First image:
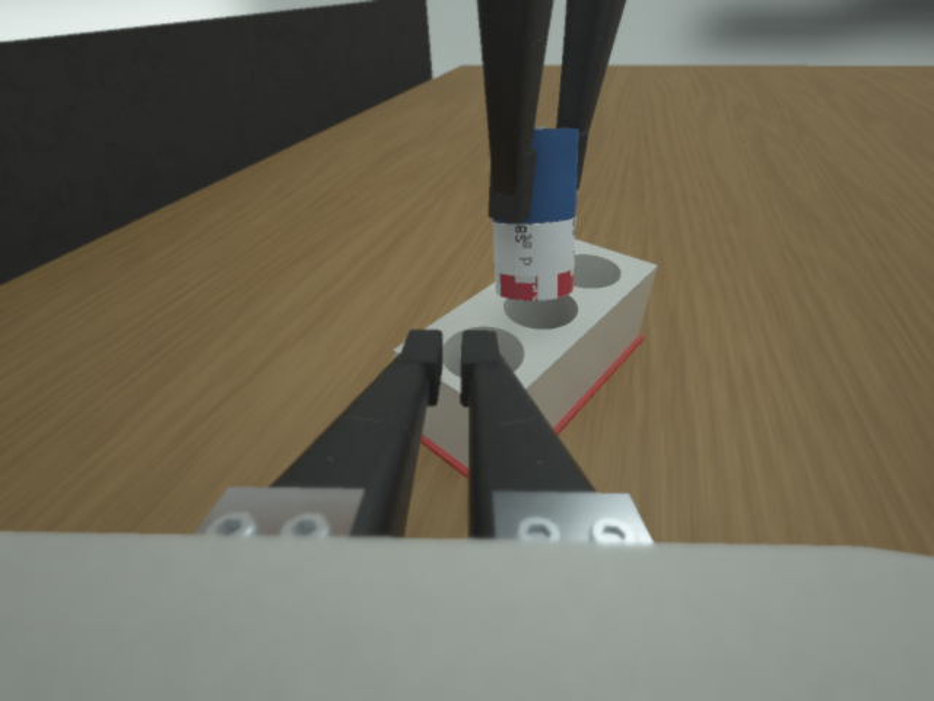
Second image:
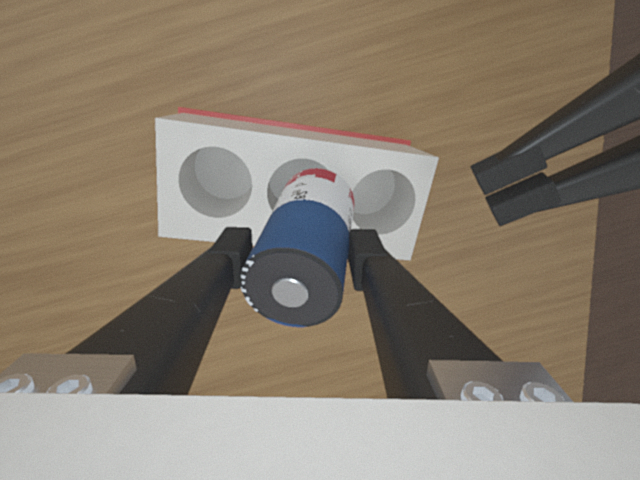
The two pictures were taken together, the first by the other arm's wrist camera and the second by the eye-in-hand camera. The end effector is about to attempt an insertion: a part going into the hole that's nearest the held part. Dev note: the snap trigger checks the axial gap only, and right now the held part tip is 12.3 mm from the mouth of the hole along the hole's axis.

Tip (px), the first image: (533, 290)
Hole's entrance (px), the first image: (540, 306)
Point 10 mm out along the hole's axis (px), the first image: (542, 288)
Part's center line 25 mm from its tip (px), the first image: (533, 230)
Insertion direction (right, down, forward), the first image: [0.04, 0.76, 0.65]
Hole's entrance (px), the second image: (301, 193)
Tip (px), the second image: (318, 202)
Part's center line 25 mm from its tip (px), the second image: (309, 231)
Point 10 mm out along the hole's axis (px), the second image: (303, 199)
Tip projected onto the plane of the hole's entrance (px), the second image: (315, 195)
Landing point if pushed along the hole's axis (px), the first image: (532, 313)
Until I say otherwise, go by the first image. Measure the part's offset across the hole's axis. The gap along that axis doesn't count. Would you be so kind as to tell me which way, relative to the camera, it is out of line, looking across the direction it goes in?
Toward the camera
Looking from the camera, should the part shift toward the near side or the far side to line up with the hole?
Far side
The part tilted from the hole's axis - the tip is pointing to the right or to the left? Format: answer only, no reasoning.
Right
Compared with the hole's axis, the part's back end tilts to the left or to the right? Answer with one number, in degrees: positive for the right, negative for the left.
-4
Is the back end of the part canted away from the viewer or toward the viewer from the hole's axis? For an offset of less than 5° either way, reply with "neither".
Away
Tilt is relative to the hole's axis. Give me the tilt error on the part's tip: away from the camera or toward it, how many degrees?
Toward the camera, 17°
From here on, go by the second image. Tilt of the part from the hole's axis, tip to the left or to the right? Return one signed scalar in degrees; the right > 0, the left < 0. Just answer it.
17
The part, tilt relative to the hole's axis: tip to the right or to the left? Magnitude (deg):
Right, 17°
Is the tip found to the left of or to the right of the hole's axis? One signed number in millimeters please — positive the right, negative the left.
6
